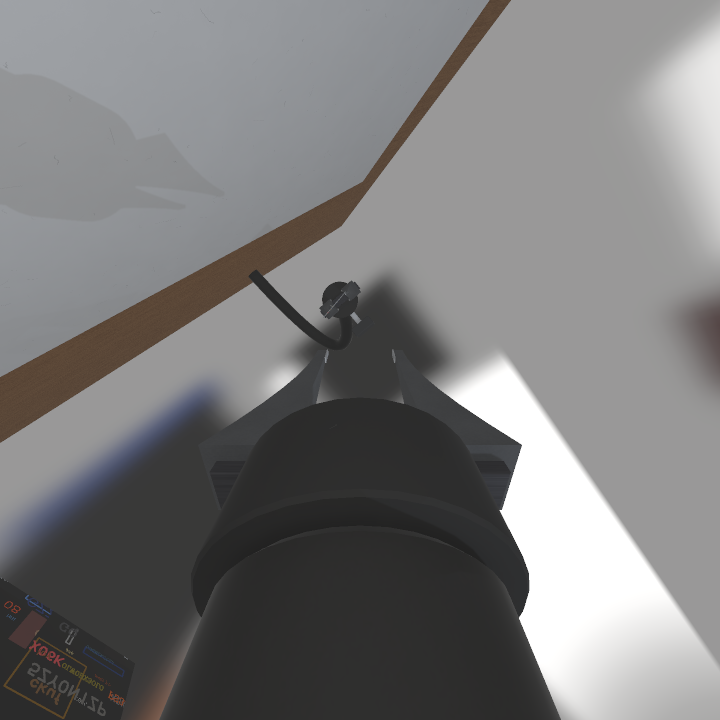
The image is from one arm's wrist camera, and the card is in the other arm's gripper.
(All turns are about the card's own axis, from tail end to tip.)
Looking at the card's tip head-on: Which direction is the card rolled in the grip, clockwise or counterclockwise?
Counterclockwise
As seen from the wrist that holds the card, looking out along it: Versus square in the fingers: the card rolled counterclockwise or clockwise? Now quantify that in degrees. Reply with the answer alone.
Clockwise, 9 degrees
